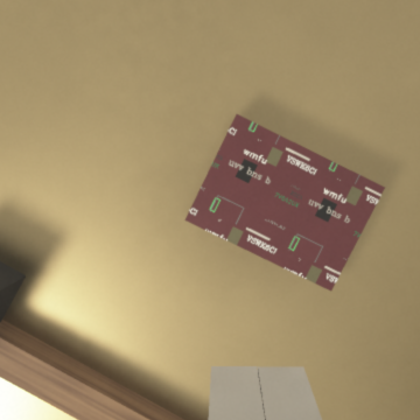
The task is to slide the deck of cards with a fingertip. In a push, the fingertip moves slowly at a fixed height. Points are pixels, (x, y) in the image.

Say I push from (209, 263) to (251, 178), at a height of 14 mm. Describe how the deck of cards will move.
It slides, and turns clockwise by about 40° (seen from above).
